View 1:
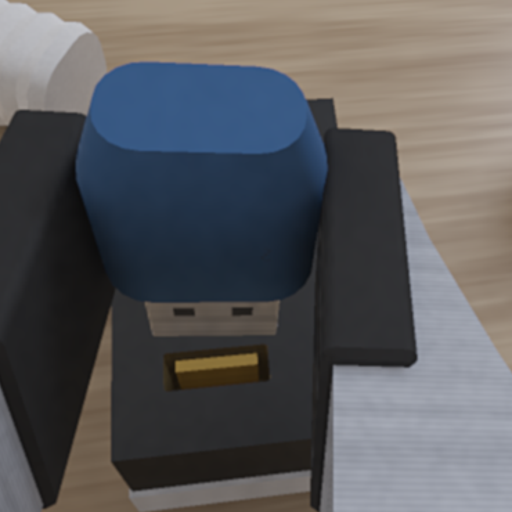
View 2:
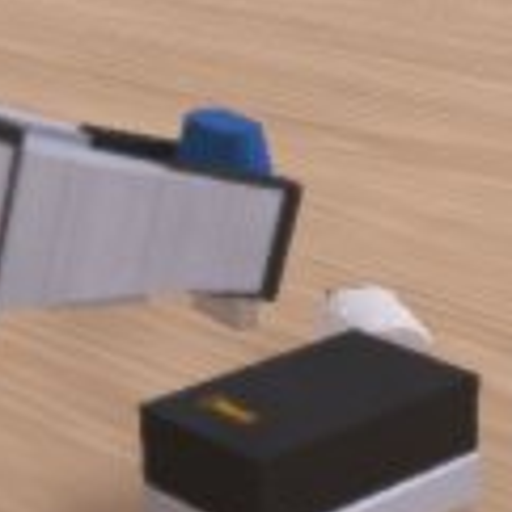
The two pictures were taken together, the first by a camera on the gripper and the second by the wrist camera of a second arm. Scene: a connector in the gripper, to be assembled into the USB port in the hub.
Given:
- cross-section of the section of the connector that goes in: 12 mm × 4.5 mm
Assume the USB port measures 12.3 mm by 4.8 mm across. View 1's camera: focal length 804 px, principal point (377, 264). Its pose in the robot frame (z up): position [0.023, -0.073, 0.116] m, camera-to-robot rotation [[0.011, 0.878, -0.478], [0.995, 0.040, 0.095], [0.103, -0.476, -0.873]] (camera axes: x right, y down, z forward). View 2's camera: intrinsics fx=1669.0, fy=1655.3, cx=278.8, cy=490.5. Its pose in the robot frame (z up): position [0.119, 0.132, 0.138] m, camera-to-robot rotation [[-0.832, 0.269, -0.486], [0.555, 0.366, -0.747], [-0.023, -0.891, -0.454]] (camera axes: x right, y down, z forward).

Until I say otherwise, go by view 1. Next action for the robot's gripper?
Swing the connector's back end 2° left, pivoting on its bottom. Twist it 4° counterclockwise, as seen from its back end. Move the connector 1 mm left and 1 mm away from the camera. Then guide it straight in.
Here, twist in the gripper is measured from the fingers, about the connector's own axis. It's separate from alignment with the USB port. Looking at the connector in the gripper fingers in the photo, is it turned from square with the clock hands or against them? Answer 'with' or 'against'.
against
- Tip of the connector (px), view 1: (215, 315)
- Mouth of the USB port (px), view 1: (216, 367)
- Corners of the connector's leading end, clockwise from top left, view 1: (155, 295), (275, 295), (276, 335), (152, 337)
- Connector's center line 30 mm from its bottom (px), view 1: (202, 127)
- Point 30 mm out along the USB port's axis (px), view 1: (191, 239)
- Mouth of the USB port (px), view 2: (230, 408)
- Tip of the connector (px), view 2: (225, 317)
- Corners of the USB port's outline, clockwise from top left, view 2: (195, 402), (217, 393), (266, 415), (243, 424)
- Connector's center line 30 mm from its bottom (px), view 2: (223, 133)
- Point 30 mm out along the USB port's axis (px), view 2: (223, 234)
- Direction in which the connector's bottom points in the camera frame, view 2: [-0.01, 0.88, 0.48]
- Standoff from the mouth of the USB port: 17 mm
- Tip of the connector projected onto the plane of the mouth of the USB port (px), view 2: (229, 412)
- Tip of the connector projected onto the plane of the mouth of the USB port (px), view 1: (226, 375)
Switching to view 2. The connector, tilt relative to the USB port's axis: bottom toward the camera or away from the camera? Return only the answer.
Away
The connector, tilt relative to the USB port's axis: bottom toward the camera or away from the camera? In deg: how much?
Away, 2°
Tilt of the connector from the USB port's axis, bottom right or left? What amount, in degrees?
Left, 2°
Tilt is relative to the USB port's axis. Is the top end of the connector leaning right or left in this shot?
Right.
